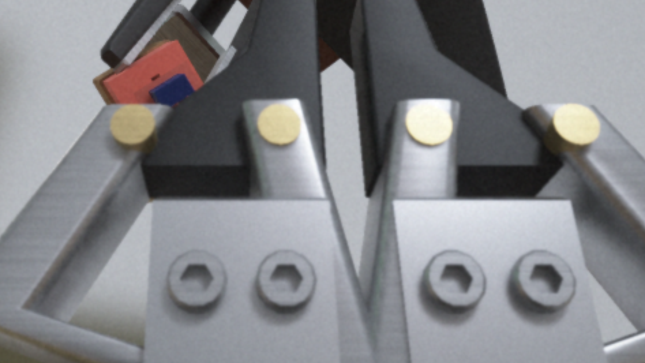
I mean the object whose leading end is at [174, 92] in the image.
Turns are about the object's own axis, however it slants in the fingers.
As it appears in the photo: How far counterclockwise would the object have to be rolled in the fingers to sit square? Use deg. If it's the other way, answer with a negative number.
15

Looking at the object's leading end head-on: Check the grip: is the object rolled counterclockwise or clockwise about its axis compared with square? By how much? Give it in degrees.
Clockwise, 15°

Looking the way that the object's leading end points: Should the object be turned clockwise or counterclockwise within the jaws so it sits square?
Clockwise
